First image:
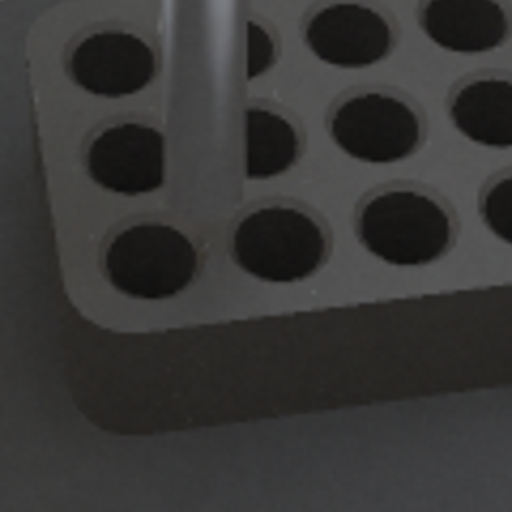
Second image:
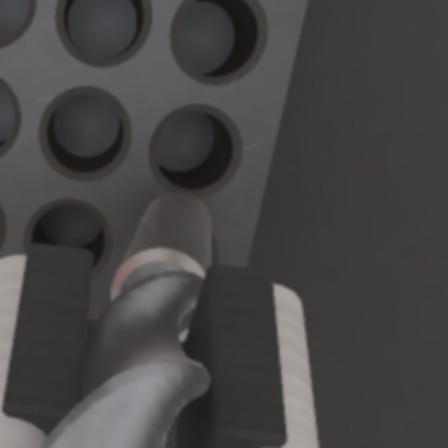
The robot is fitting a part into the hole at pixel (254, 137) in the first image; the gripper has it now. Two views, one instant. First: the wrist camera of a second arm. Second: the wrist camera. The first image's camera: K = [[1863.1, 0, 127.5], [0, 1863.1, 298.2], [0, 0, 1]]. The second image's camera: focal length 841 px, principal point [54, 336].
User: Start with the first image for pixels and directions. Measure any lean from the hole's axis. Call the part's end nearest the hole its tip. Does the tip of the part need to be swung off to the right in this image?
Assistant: No.
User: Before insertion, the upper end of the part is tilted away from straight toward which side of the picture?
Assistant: Left
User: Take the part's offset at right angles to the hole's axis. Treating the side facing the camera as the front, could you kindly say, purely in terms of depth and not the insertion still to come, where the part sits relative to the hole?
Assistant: In front of it
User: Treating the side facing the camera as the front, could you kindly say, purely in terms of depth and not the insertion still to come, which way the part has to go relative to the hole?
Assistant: Toward the back
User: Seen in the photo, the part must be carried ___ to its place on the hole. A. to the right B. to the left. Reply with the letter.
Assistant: A
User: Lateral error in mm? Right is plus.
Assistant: -7.5 mm
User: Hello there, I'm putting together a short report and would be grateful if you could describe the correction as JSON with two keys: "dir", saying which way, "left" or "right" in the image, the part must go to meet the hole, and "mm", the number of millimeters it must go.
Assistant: {"dir": "right", "mm": 7.5}
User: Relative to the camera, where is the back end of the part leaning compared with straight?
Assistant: Away from the camera
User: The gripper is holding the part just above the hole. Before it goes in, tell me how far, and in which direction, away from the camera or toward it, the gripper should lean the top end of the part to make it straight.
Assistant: 7 degrees, toward the camera
